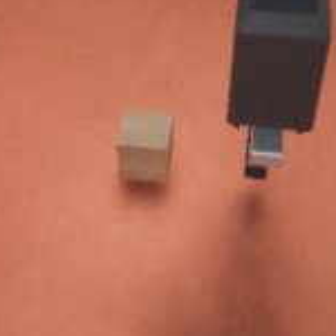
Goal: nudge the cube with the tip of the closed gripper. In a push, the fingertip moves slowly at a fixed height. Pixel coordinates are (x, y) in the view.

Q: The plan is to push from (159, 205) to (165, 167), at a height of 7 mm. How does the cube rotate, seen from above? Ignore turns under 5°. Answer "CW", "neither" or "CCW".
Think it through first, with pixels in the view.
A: In the view, it goes mostly up.
The center of mass is at (145, 146). Projected to the push's height, it's at (146, 152).
The push's line passes right of the center of mass.
Pushing up, right of the center of mass, turns it counterclockwise.
Answer: CCW
